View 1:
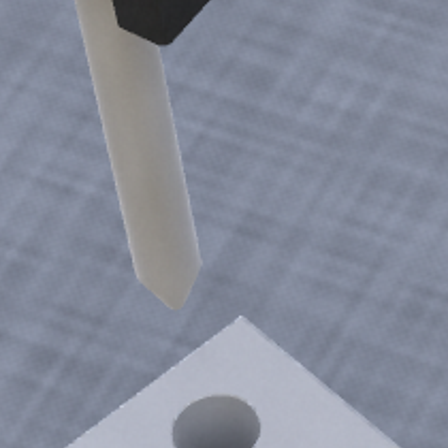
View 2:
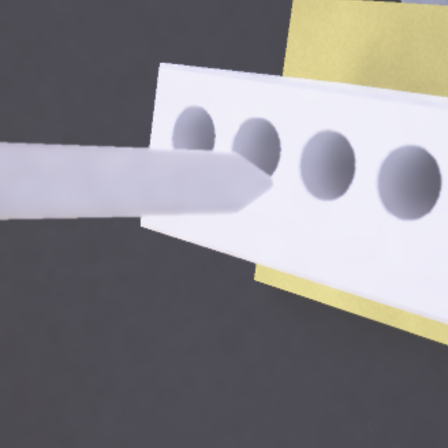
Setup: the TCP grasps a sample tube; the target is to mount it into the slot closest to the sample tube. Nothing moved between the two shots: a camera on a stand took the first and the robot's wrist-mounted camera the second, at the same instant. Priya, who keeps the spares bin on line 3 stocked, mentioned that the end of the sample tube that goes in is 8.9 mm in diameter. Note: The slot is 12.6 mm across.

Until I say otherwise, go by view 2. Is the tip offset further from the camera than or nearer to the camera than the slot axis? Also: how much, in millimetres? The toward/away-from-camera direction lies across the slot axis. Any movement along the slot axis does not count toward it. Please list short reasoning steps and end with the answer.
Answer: View 2: tip at (267, 183), slot at (407, 182)
View 1: tip at (175, 303), slot at (215, 429)
Let g be the gap along the axis, d the offset away from view 2's camera, and s the offset downward in view 2
s ≈ 0.3 mm
In view 2 it looks 20.2 mm out along the axis: 0.57 g + 0.82 d = 20.2
In view 1 it looks 17.6 mm out along the axis: 0.61 g - 0.52 d - 0.6 s = 17.6
Solving: g = 31.5 mm, d = 2.7 mm
Answer: 2.7 mm further

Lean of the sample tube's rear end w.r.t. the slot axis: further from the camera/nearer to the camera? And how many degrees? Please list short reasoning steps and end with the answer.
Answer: Tip at (267, 183)
30 mm back along its center line: (109, 181)
If it were straight, that would be at (109, 181)
The difference has a component of 0.0 px nearer to the camera
At about 4.94 px/mm, that's 0.0 / 4.94 = 0.0 mm
Its rear end leans asin(0.0 / 30) = 0° that way
Answer: 0 degrees

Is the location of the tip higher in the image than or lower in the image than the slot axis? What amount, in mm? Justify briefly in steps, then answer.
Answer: Tip at (267, 183), slot at (407, 182)
Gap along the axis ≈ 31.4 mm
Pushed straight in, it lands at (393, 184)
Its miss has a component of 1.9 px toward the bottom of the picture
Scale that way ≈ 6.0 px/mm
Offset = 1.9 / 6.0 = 0.3 mm
Answer: 0.3 mm lower
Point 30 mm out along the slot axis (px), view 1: (188, 295)
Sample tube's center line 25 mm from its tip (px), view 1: (150, 180)
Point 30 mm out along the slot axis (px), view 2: (287, 181)
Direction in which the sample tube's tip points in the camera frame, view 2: [0.74, -0.01, 0.68]
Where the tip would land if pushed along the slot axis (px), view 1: (205, 443)

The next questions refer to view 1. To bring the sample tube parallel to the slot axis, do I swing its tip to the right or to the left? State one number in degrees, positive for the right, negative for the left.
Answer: 0
